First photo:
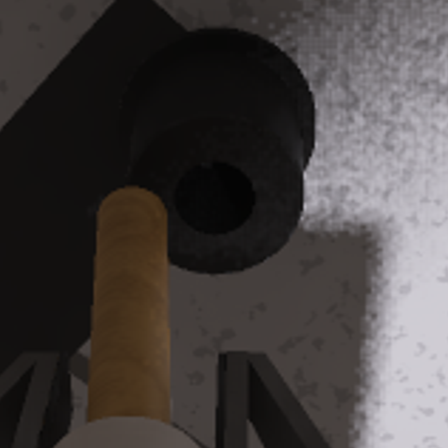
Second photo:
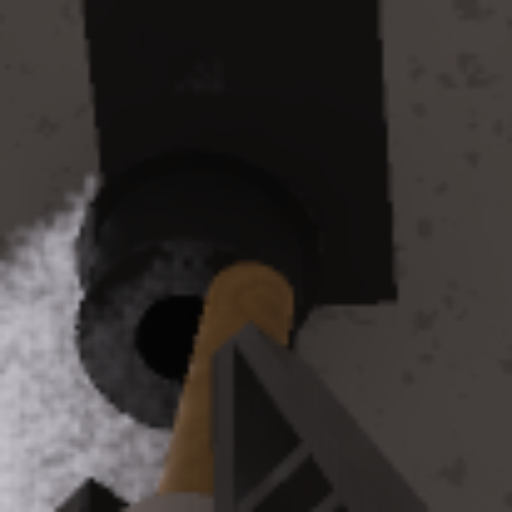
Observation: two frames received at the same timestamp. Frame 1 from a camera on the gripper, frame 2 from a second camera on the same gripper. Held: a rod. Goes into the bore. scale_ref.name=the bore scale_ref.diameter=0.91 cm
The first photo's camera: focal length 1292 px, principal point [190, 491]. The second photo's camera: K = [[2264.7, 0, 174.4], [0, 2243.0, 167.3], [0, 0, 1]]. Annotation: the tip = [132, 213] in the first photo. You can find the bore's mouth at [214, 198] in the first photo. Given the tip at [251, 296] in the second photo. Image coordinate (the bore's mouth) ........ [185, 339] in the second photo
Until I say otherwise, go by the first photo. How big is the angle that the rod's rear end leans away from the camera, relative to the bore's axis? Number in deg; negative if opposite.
0

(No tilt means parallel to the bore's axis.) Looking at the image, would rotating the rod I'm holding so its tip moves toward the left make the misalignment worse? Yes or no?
Yes

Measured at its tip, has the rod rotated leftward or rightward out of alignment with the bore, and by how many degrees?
Leftward, 3°

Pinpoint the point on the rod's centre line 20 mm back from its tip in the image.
[130, 319]

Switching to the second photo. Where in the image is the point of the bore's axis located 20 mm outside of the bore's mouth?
[165, 446]

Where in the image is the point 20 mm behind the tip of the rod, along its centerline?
[227, 409]

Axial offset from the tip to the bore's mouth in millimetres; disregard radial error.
4.0 mm

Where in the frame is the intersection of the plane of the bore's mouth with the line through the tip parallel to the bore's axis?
[254, 277]

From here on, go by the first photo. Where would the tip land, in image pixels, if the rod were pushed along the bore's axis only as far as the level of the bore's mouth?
[134, 195]

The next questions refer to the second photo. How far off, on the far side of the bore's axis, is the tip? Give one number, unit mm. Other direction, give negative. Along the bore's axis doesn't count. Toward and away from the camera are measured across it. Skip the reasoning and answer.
-7.2

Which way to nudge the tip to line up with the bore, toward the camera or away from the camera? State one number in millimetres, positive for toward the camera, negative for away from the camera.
-7.2
